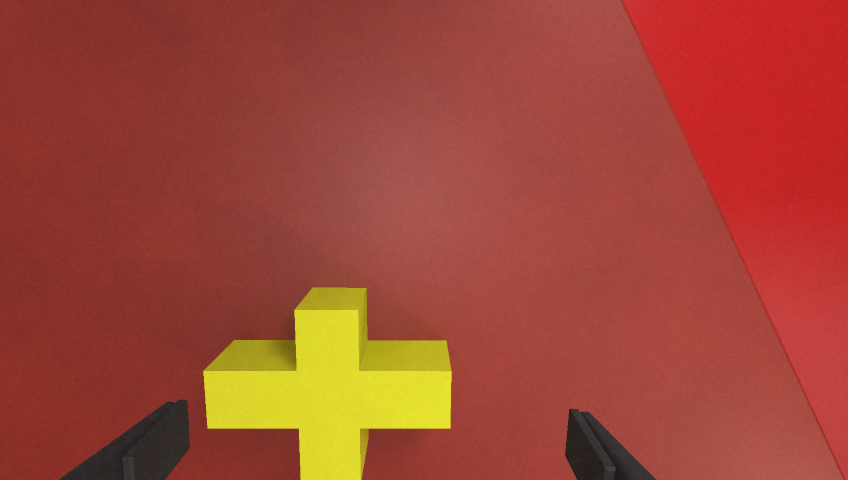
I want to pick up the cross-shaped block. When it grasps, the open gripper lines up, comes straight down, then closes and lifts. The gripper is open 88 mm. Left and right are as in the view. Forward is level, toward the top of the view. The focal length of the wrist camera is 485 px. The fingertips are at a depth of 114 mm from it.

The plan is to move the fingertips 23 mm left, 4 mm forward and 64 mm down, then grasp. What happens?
It's held firmly, and lifts cleanly.

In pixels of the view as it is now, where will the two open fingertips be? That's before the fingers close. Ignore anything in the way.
[205, 319] and [450, 325]

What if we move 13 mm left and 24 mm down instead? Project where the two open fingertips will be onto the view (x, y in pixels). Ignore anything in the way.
[183, 377] and [496, 385]

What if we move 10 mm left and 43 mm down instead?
[221, 350] and [496, 357]

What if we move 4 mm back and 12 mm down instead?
[211, 412] and [552, 420]
